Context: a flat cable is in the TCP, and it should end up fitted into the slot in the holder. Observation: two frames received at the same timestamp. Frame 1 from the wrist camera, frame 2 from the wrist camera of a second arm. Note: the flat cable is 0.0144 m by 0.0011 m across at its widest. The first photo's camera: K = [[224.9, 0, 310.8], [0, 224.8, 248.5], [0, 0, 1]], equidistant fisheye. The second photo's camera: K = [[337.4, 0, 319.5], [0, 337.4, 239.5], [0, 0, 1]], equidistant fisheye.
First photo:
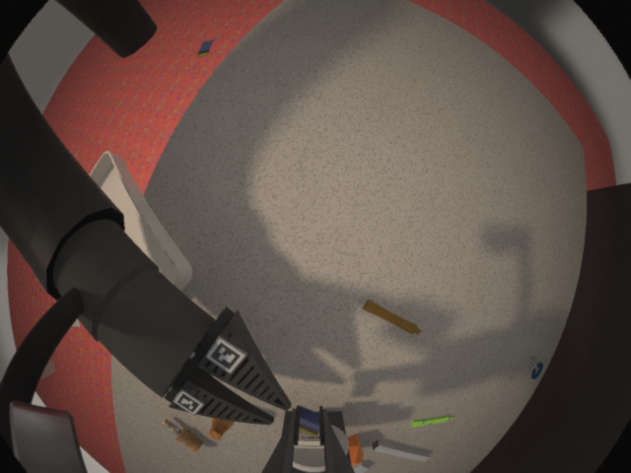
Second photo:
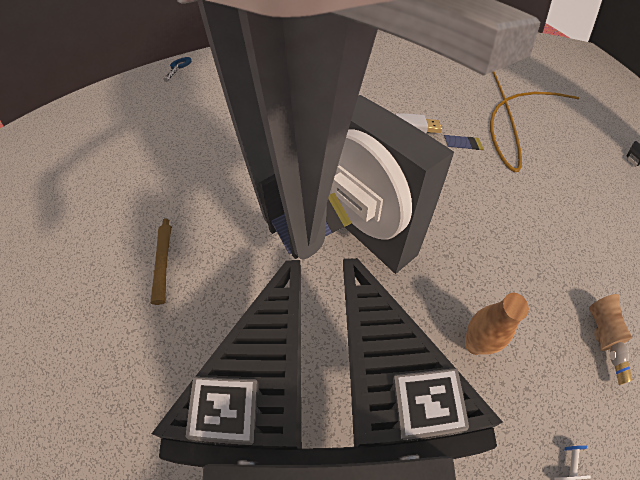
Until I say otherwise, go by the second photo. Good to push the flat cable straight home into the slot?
Not yet. Swing the flat cable's tail end 7° toward the bottom of the picture and 7° away from the viewer, pivoting on its tip. Twist it 28° anticlockwise, as seen from its tail end. Shift the flat cable 1.7 mm toward the top of the picture and 3.4 mm away from the viewer. Then guide it straight in.

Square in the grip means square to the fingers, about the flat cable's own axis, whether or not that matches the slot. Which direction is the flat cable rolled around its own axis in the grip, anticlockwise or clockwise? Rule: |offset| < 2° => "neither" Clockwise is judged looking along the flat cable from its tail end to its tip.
clockwise

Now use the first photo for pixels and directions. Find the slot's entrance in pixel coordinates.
(312, 437)

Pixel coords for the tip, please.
(308, 433)

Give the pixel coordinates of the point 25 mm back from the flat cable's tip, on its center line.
(309, 414)

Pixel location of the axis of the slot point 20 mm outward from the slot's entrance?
(312, 419)

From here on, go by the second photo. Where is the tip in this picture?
(342, 208)

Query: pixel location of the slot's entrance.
(348, 199)

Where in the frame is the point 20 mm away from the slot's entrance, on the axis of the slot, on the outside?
(311, 223)

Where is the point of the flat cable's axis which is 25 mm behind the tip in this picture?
(290, 232)

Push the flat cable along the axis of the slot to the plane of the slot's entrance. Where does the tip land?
(354, 200)

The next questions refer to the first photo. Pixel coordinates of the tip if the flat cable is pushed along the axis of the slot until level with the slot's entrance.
(308, 438)

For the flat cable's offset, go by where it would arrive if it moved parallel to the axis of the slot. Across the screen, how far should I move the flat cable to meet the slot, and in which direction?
3.2 mm to the right

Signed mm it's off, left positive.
3.2 mm
